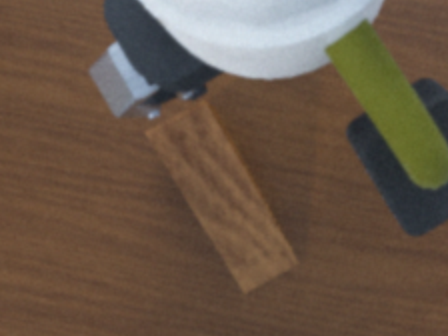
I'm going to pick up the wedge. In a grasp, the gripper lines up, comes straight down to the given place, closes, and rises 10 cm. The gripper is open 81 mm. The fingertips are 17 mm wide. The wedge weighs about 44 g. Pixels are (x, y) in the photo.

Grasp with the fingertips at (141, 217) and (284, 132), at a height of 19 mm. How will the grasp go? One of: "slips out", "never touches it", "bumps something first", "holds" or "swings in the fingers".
holds
